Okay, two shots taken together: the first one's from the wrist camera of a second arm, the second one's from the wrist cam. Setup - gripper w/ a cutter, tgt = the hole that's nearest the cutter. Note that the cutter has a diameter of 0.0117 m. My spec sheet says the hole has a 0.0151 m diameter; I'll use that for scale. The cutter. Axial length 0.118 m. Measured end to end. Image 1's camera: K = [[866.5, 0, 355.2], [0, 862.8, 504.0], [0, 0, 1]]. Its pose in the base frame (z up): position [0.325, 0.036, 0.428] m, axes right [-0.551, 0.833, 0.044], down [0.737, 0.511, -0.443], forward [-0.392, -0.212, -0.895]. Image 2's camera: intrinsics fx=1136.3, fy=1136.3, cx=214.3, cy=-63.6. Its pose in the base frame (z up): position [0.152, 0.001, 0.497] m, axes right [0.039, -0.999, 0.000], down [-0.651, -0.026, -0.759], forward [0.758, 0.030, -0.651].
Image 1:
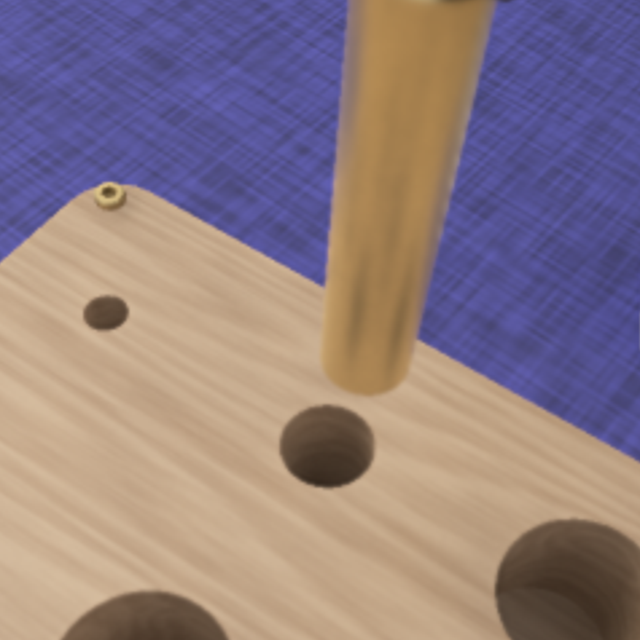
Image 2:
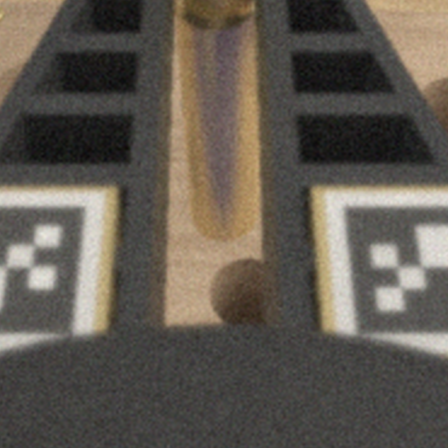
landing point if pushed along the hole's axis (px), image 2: (223, 296)
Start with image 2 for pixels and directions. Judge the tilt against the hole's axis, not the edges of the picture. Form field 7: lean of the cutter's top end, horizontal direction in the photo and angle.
Left, 2°
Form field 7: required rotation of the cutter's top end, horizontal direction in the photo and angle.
Right, 2°
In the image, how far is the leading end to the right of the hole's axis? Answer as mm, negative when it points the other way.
-4.8
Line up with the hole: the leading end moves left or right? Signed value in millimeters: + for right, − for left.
4.8
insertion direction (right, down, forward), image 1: [-0.04, 0.44, 0.90]
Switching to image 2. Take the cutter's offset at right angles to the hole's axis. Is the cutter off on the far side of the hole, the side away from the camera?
No
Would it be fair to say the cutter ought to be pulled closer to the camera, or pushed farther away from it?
pushed
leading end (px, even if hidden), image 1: (364, 363)
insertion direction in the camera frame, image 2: [0.00, 0.76, 0.65]
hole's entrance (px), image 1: (327, 445)
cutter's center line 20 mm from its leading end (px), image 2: (221, 142)
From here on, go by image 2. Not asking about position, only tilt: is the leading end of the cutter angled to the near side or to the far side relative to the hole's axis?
far side
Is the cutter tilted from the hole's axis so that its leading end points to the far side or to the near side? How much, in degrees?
2° to the far side
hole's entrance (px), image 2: (250, 293)
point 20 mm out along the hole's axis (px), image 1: (329, 371)
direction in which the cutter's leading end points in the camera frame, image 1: [-0.09, 0.45, 0.89]
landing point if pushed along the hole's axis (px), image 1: (356, 457)
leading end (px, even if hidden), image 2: (224, 215)
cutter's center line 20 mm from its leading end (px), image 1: (381, 254)
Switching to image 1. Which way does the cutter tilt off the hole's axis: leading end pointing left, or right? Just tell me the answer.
left
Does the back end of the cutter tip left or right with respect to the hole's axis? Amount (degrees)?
2° right
